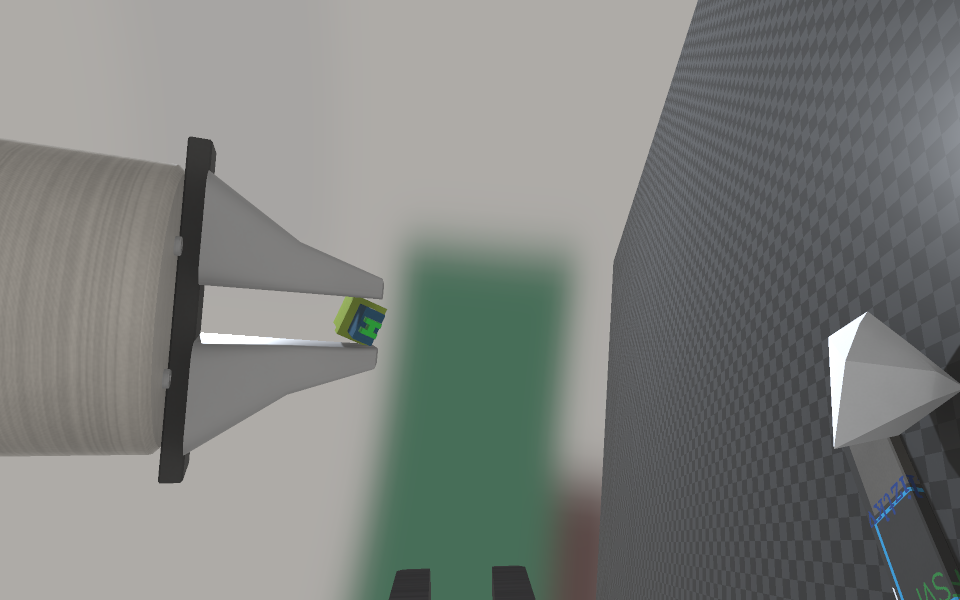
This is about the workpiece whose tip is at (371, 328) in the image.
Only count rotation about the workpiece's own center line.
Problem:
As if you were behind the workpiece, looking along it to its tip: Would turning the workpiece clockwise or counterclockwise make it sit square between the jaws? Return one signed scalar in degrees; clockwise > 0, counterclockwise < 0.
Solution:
+19.8

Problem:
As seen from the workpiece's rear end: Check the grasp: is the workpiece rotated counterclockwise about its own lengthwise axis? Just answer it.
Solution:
yes

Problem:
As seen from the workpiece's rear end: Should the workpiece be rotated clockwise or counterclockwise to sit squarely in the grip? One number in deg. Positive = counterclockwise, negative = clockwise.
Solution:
-19.8

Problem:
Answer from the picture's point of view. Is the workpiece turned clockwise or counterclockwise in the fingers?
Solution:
clockwise
